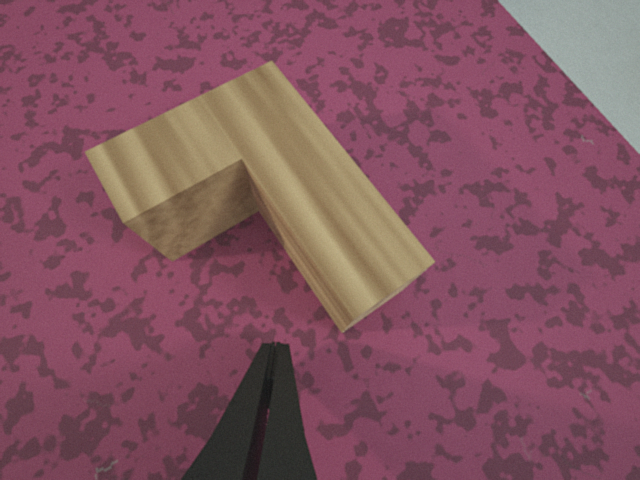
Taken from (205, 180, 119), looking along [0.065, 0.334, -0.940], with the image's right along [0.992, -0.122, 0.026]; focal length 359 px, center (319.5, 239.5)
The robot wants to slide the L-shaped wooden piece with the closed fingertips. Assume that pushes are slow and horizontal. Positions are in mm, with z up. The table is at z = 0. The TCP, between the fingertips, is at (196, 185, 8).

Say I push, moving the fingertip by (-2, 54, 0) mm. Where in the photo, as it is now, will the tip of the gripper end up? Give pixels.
(258, 194)

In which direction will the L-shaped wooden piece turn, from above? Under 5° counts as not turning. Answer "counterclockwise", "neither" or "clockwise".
neither
